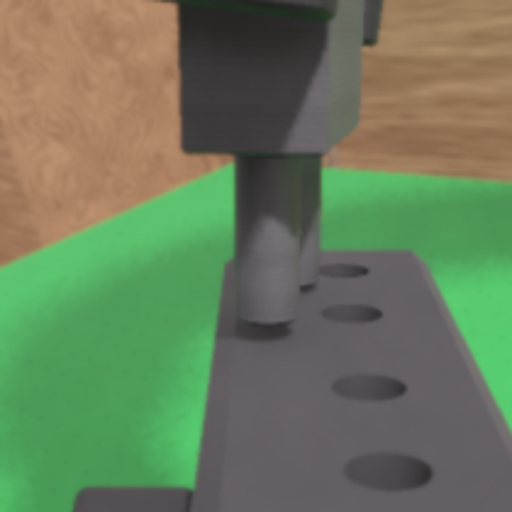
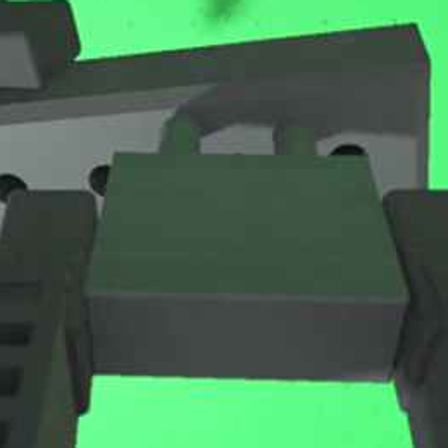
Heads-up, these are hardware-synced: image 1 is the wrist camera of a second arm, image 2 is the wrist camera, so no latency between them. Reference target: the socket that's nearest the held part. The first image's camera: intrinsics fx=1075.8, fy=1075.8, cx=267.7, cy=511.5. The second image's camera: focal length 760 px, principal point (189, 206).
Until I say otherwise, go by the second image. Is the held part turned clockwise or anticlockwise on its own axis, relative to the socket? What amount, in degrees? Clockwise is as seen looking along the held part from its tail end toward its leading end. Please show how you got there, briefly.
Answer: Across its leading end, its midline runs from (160, 131) to (312, 134)
Matched to the socket, that would run from (161, 142) to (312, 123)
So it's rolled about 9° clockwise
Answer: clockwise, 9 deg
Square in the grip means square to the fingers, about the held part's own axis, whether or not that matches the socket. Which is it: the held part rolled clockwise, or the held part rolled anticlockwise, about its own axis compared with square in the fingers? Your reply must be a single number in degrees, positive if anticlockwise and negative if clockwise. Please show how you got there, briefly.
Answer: Across its leading end, its midline runs from (160, 131) to (312, 134)
Square in the fingers, that would run from (160, 131) to (312, 134)
So it's rolled about 0°
Answer: 0
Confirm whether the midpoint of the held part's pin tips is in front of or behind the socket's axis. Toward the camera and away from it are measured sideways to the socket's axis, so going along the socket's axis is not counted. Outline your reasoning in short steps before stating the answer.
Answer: The second image: leading end at (236, 132), socket at (292, 166)
The first image: leading end at (280, 301), socket at (346, 290)
Let g be the gap along the axis, d the offset away from the second image's camera, and s the offset to the right in the second image
s ≈ -8.8 mm
In the second image it looks -5.3 mm out along the axis: 0.53 g + 0.84 d + 0.06 s = -5.3
In the first image it looks -1.2 mm out along the axis: 0.96 g - 0.02 d + 0.27 s = -1.2
Solving: g = 1.1 mm, d = -6.4 mm
Answer: in front
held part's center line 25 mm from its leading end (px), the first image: (282, 39)
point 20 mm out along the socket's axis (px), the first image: (353, 99)
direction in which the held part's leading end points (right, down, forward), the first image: [-0.01, 0.91, 0.41]
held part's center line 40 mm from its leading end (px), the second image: (242, 317)
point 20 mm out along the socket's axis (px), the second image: (294, 245)
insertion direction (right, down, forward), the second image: [0.10, -0.58, 0.81]
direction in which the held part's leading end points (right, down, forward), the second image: [0.03, -0.58, 0.82]
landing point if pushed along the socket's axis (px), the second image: (236, 129)
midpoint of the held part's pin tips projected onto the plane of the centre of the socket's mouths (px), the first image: (280, 311)
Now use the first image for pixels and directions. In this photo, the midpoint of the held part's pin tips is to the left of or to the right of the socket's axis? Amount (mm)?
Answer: left, 7.1 mm
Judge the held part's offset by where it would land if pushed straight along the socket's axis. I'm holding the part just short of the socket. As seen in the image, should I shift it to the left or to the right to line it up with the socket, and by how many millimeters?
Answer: To the right, 7.1 mm
